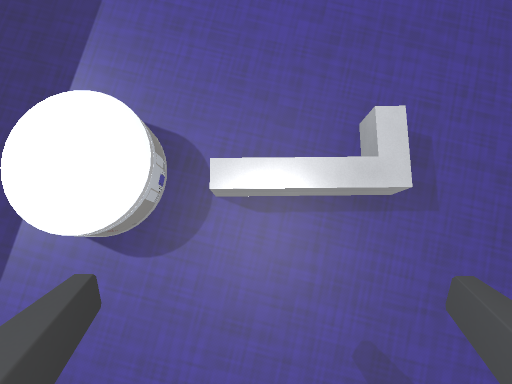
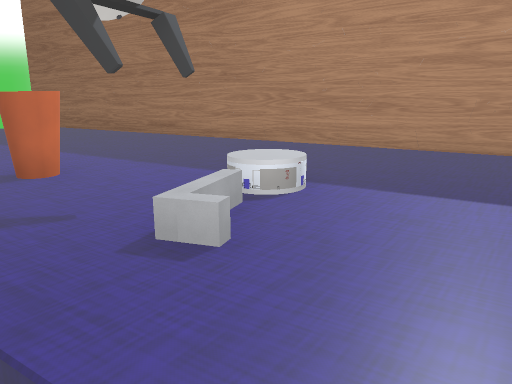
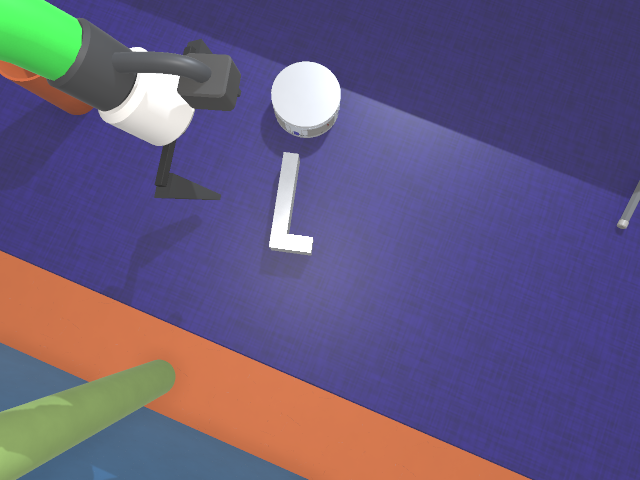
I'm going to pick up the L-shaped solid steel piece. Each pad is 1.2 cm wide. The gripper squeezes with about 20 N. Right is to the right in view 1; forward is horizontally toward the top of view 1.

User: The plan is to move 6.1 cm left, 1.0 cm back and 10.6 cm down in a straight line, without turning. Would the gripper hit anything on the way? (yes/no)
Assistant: no
